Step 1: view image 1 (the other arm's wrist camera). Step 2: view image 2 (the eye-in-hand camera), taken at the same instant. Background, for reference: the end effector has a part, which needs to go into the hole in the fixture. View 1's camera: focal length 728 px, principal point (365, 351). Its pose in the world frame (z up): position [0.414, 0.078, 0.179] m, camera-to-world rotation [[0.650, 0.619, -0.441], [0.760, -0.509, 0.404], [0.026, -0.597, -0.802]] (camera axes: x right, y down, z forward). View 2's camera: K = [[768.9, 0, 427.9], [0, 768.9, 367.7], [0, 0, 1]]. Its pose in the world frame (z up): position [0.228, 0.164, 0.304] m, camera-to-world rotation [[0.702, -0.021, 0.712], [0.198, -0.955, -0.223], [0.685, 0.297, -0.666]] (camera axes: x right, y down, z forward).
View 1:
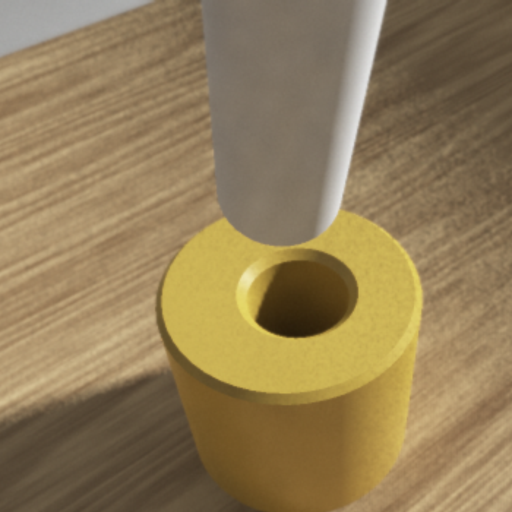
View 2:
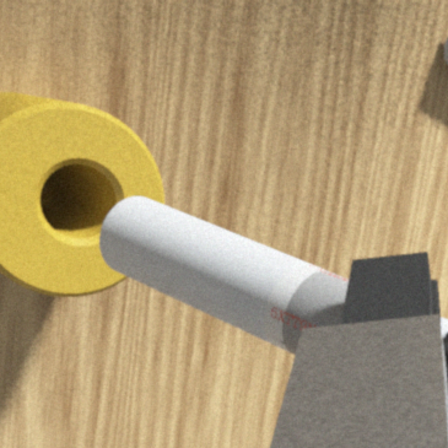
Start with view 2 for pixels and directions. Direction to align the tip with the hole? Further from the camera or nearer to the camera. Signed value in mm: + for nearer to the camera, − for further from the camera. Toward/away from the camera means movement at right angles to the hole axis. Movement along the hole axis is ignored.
3.0

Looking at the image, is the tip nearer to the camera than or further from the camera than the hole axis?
further

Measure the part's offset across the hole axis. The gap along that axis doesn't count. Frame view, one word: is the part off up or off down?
down

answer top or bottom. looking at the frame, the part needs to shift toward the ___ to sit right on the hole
top

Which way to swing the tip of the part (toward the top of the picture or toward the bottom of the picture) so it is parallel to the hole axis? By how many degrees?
1 degree down

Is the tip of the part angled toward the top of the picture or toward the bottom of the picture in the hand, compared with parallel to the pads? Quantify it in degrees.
13 degrees up

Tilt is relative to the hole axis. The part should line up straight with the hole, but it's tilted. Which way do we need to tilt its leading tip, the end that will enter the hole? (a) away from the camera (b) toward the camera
a

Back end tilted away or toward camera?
away
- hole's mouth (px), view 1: (297, 291)
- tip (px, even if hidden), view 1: (279, 193)
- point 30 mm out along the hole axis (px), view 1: (289, 187)
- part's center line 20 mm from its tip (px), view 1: (284, 127)
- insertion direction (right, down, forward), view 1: [-0.03, 0.60, 0.80]
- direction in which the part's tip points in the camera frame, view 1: [-0.15, 0.32, 0.93]
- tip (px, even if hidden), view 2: (130, 234)
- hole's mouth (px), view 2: (81, 202)
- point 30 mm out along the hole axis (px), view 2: (122, 219)
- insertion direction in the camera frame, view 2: [-0.68, -0.30, 0.67]
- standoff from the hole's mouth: 31.8 mm
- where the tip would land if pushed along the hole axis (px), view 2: (87, 215)
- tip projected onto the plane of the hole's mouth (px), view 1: (289, 305)
